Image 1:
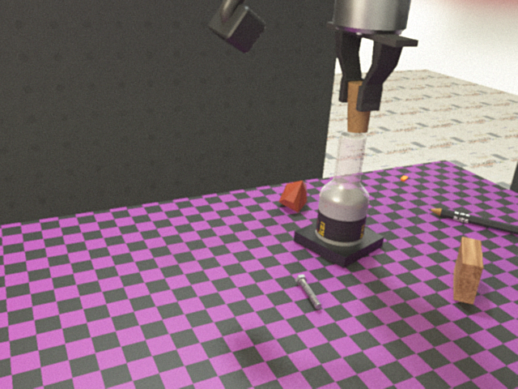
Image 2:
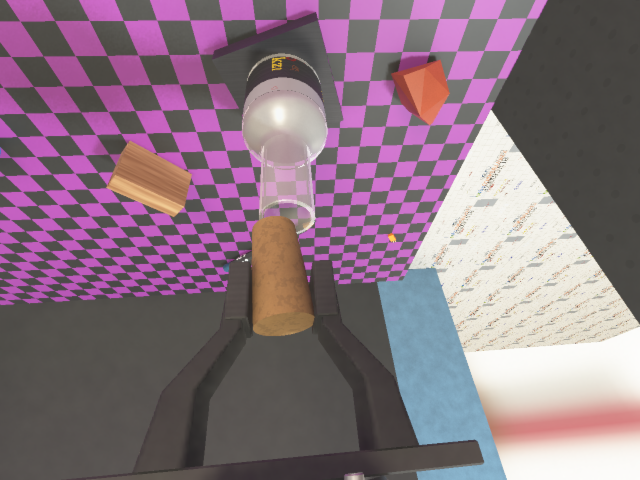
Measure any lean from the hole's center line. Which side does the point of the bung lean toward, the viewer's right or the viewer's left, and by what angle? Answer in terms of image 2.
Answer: The viewer's left, 5.6°

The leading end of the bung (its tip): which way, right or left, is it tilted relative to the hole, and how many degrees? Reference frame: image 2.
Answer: Left, 5.6°

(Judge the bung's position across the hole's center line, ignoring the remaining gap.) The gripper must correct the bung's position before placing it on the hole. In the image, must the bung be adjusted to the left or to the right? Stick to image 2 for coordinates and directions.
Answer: To the right

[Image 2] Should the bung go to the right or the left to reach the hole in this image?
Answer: The right

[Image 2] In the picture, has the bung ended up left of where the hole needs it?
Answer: Yes
